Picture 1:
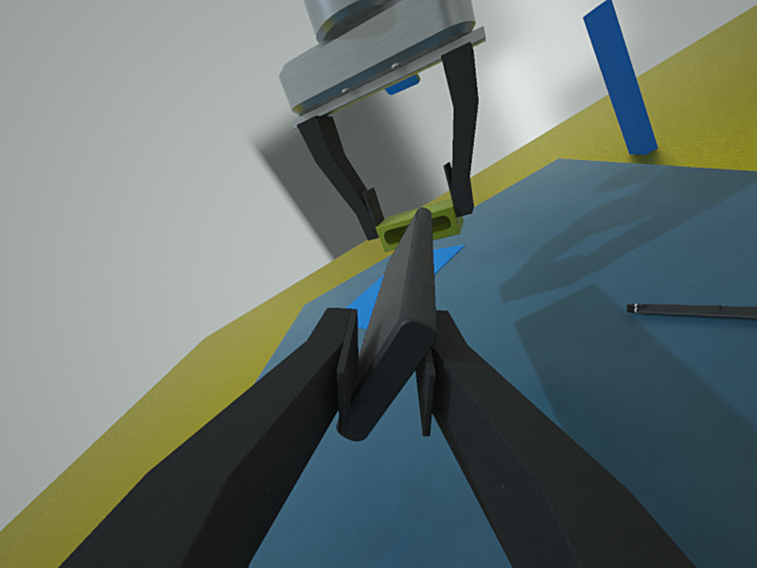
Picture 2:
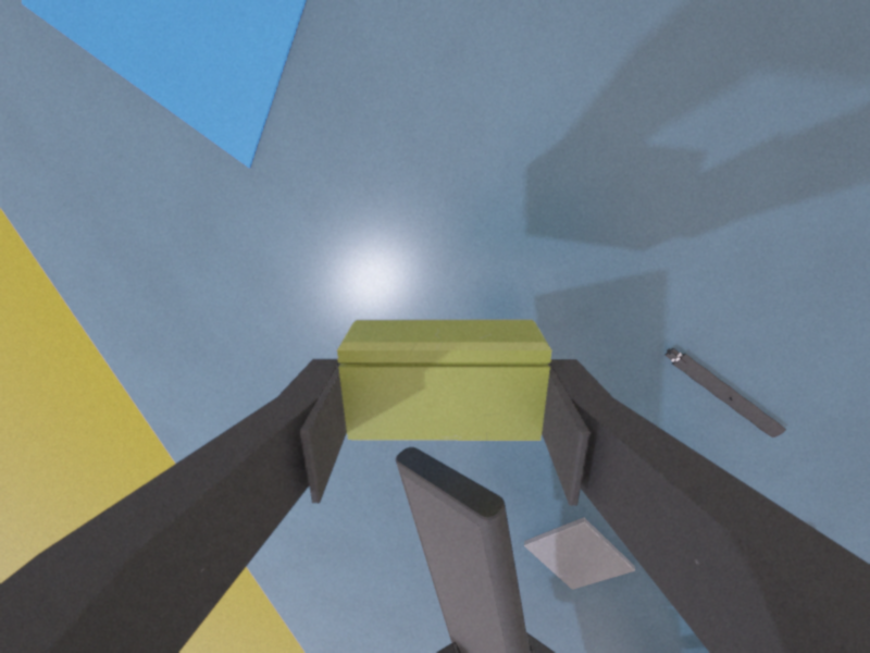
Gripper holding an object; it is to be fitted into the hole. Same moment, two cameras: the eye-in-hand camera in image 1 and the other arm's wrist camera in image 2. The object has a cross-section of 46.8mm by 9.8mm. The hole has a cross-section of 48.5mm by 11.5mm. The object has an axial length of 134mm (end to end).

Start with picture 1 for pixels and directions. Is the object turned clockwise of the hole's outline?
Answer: No.

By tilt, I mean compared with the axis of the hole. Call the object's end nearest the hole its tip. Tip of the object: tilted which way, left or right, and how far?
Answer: 10° to the left

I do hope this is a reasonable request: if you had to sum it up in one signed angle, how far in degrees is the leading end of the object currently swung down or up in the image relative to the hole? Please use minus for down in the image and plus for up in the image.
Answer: -3°

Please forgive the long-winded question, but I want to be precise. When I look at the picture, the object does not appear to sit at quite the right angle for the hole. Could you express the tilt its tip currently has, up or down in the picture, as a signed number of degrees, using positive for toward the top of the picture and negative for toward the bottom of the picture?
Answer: -3°

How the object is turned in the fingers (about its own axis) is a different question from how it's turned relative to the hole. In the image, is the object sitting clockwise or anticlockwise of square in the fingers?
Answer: clockwise
